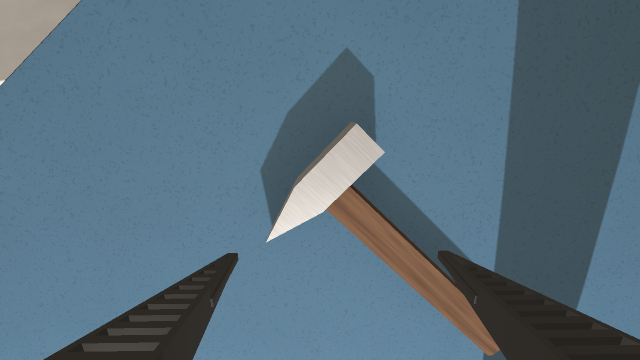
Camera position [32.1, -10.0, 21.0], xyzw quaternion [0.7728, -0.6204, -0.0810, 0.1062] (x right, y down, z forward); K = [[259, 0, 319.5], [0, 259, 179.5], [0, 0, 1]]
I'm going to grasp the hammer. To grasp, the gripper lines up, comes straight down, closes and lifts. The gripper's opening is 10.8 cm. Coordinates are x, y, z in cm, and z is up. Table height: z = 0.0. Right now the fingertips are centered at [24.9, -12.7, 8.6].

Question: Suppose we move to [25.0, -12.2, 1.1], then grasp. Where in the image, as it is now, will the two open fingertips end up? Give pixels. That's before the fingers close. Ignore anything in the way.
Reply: [260, 203] and [391, 202]

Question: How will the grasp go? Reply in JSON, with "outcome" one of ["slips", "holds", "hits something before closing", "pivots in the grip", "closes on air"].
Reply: {"outcome": "slips"}
